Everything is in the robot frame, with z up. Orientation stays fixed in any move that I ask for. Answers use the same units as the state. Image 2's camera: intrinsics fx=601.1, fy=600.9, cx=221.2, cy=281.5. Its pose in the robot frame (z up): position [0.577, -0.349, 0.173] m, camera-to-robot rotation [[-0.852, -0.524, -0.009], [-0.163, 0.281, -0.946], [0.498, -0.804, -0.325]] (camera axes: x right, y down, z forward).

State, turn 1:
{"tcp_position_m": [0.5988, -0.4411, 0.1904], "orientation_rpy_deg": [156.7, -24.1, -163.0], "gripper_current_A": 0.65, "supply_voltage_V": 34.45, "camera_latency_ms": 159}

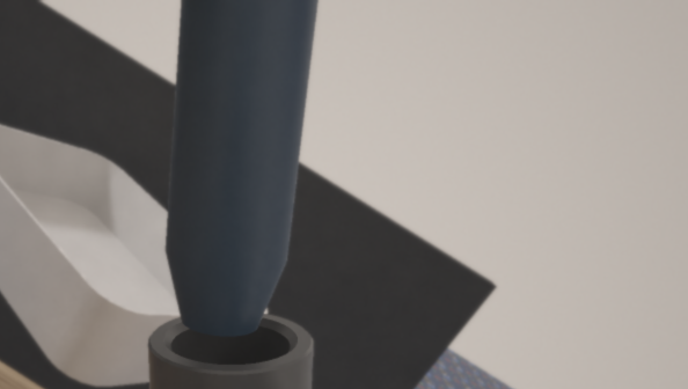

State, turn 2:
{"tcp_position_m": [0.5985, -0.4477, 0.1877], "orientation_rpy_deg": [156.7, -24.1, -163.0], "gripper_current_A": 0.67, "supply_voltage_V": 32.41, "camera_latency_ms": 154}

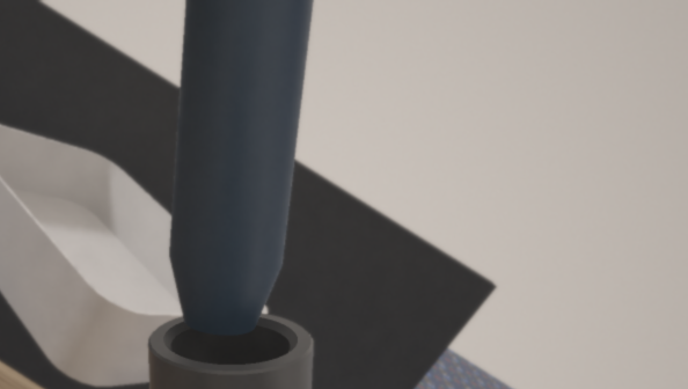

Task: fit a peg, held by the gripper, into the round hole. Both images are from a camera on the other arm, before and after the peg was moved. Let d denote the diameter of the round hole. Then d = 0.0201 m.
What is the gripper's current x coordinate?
0.5985 m
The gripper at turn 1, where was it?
[0.5988, -0.4411, 0.1904]
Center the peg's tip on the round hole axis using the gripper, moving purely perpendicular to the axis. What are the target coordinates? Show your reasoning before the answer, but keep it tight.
Now at [0.5985, -0.4477, 0.1877]
Move by [-0.0023, 0.0049, 0.0013]
x: 0.5985 - 0.0023 = 0.5962
y: -0.4477 + 0.0049 = -0.4428
z: 0.1877 + 0.0013 = 0.1890
Answer: [0.5962, -0.4428, 0.1890]
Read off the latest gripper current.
0.67 A
